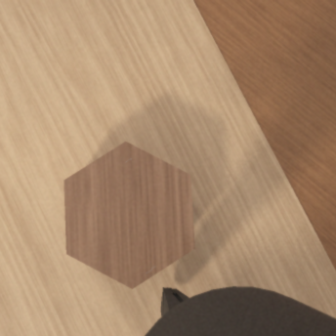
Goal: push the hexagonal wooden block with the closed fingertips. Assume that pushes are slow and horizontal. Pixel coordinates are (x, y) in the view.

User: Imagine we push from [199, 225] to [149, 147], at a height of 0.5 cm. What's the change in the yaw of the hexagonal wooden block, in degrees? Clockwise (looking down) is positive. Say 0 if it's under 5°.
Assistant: -25
